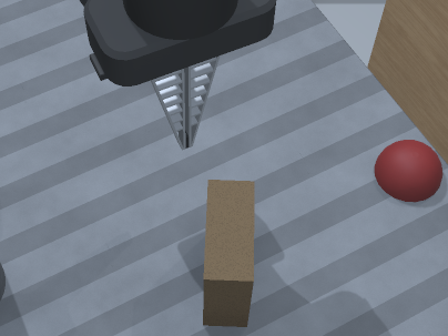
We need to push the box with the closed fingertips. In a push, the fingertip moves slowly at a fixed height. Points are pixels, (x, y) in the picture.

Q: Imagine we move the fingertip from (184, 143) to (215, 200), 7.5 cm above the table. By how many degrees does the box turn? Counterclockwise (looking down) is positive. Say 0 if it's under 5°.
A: 0
